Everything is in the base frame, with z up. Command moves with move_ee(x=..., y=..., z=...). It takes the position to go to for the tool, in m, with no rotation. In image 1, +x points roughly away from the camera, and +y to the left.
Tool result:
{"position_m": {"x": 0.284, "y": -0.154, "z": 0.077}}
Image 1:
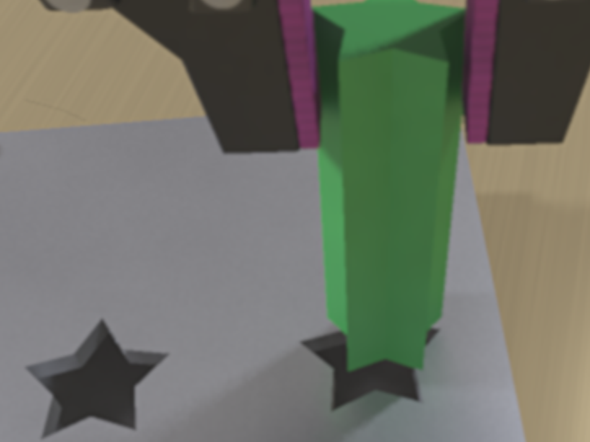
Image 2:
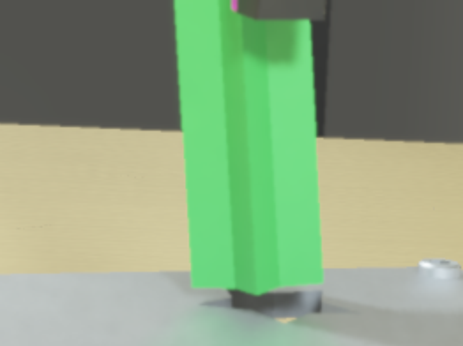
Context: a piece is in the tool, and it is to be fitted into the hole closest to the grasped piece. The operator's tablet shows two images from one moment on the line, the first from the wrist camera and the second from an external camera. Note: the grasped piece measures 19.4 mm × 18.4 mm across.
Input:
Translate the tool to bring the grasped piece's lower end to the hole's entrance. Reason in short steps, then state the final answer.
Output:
Now at {"x": 0.284, "y": -0.154, "z": 0.077}
Move by {"x": -0.002, "y": 0.002, "z": -0.003}
x: 0.284 - 0.002 = 0.282
y: -0.154 + 0.002 = -0.152
z: 0.077 - 0.003 = 0.074
Answer: move_ee(x=0.282, y=-0.152, z=0.074)
